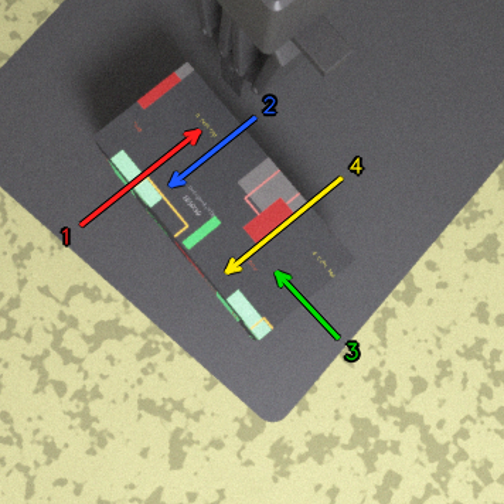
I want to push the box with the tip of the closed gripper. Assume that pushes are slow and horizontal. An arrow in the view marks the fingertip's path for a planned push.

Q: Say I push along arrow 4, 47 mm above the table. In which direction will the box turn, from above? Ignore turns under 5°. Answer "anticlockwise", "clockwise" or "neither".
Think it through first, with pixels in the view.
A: The push goes from [340, 178] to [227, 271].
In the view, it goes mostly left.
The center of mass is at [222, 207]. Projected to the push's height, it's at [222, 201].
The push's line passes below the center of mass.
Pushing left, below the center of mass, turns it clockwise.
Answer: clockwise
